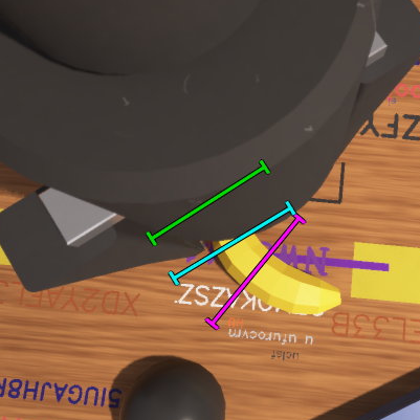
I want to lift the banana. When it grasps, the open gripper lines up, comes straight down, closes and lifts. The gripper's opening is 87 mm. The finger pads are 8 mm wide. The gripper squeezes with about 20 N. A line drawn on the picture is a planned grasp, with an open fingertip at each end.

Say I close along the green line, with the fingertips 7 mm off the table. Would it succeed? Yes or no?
No
